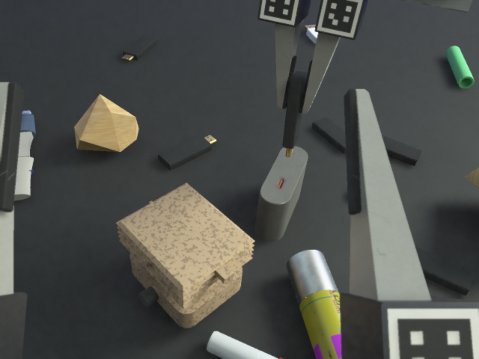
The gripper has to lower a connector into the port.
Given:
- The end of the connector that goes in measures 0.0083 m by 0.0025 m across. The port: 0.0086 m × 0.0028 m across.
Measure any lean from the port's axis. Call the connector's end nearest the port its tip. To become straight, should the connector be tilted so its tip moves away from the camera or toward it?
It should be tilted so its tip moves away from the camera.
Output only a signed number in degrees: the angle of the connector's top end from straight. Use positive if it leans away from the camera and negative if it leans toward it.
10
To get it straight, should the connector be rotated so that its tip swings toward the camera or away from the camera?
Away from the camera
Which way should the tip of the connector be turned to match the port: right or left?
Left
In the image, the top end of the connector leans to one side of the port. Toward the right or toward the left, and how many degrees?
Toward the left, 3°
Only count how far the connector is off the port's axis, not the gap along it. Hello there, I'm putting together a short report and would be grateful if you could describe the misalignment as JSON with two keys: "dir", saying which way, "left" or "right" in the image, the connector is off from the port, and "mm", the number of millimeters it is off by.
{"dir": "right", "mm": 1.8}
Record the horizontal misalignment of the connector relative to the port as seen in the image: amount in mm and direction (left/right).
1.8 mm right
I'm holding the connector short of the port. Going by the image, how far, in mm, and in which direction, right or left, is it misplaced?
1.8 mm, right
